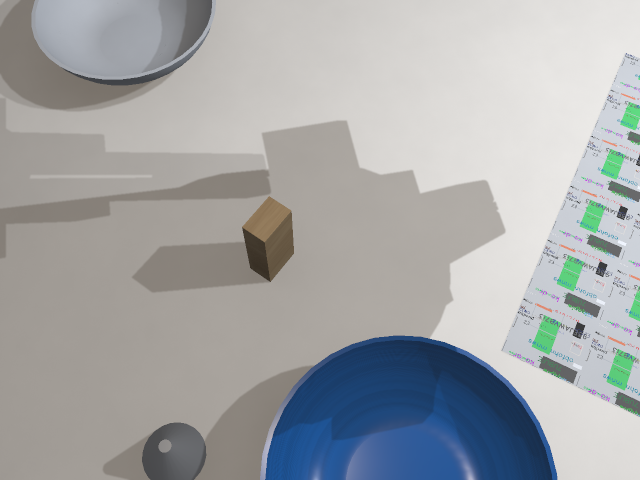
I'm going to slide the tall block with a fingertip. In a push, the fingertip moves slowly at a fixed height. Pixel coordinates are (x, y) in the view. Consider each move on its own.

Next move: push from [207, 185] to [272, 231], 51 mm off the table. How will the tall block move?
It starts to tip over.

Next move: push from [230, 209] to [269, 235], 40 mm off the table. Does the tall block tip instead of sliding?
Yes.
